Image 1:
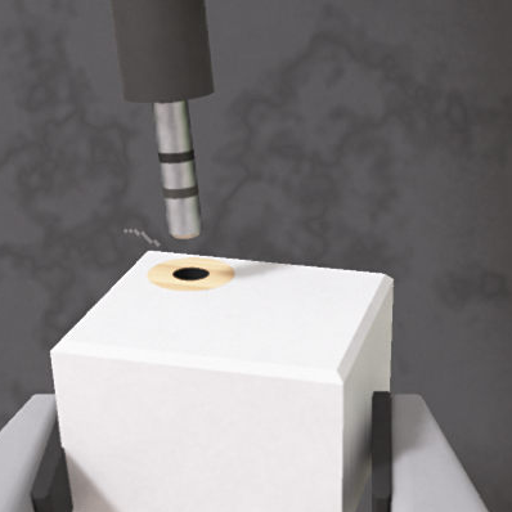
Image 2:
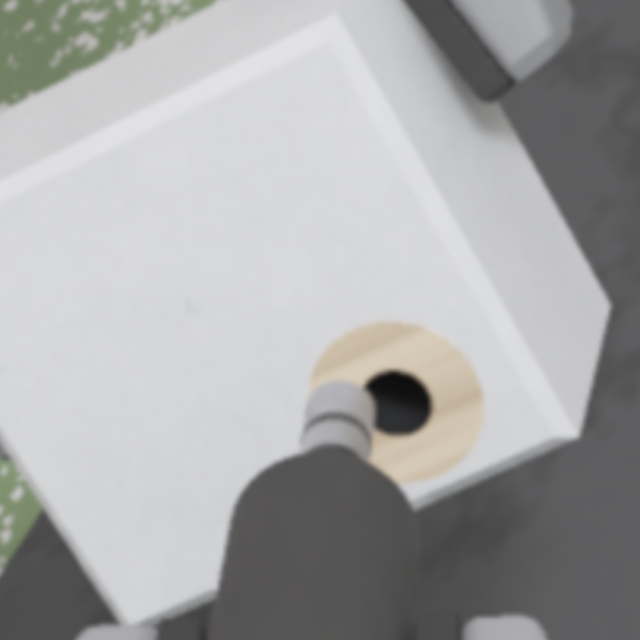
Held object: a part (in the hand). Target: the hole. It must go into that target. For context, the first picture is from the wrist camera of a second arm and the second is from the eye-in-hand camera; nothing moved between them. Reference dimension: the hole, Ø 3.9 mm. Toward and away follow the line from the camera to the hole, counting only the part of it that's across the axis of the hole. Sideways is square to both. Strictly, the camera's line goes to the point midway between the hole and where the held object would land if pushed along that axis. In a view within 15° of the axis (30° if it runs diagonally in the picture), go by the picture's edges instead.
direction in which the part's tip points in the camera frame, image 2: [-0.04, -0.49, 0.87]
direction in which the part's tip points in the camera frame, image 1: [0.05, 0.90, 0.44]
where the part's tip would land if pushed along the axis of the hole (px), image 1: [189, 284]
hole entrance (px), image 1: [191, 274]
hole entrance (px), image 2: [396, 403]
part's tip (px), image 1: [186, 235]
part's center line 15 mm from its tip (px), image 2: [323, 546]
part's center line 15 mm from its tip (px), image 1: [167, 83]
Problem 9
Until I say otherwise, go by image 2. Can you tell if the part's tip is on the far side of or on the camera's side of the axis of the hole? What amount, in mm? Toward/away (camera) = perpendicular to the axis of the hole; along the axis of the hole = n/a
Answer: 1.3 mm to the camera's side
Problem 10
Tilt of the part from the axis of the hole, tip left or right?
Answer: left
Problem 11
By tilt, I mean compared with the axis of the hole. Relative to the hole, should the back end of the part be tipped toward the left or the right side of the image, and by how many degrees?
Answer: Toward the left side, 6.4 degrees
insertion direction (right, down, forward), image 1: [-0.02, 0.86, 0.52]
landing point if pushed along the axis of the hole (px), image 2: [358, 364]
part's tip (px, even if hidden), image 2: [340, 407]
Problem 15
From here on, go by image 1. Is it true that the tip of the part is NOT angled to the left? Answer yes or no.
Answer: yes
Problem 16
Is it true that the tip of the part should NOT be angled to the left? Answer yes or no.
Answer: no
